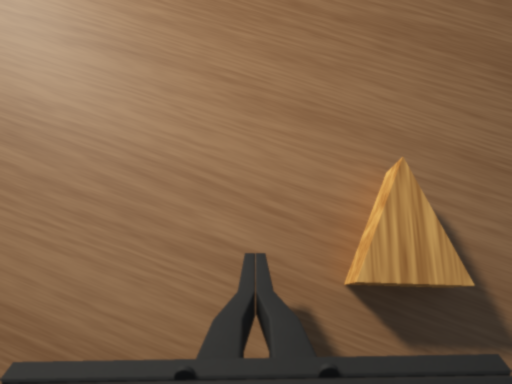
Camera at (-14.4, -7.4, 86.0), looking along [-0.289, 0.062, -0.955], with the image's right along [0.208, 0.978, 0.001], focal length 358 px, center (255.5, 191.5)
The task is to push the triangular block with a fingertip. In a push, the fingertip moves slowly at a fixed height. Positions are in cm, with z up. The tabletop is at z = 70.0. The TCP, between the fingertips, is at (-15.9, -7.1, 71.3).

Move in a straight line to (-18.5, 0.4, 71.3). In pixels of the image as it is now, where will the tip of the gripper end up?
(410, 168)

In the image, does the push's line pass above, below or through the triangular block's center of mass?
Above it

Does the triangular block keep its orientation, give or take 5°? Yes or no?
No

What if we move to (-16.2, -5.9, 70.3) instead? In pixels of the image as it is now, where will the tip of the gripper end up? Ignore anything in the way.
(281, 253)

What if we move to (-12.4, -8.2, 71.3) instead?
(246, 363)

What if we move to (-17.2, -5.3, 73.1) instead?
(294, 214)

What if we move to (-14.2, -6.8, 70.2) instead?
(271, 305)
